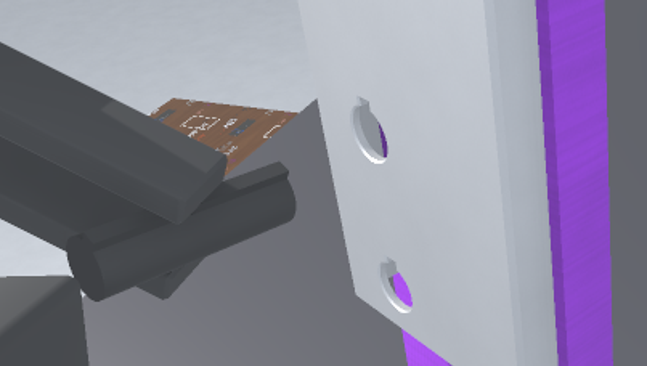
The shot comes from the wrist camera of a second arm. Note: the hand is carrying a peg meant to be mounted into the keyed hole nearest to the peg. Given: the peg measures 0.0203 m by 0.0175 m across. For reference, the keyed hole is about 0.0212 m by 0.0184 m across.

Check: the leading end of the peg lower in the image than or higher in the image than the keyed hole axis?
lower
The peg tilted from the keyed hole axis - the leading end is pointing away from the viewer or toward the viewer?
away
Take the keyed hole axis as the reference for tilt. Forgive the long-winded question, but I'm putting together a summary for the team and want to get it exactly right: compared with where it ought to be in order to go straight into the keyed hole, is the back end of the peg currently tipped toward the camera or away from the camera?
Toward
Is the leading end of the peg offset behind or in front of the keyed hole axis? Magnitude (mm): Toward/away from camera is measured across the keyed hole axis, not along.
in front, 1.3 mm
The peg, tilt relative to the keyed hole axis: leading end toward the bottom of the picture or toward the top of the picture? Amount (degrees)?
down, 3 degrees
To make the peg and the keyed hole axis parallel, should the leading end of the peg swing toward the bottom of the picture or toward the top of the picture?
up
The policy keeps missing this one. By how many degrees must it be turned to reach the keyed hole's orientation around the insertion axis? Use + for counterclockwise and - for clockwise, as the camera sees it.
24°
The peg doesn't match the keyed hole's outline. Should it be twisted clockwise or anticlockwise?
anticlockwise
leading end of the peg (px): [276, 194]
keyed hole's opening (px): [368, 134]
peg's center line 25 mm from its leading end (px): [201, 223]
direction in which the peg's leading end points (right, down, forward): [0.63, -0.31, 0.71]
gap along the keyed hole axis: 35.8 mm
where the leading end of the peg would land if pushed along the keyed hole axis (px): [377, 148]
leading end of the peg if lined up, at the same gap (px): [267, 179]
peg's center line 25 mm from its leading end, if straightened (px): [197, 230]
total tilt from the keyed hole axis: 11 degrees
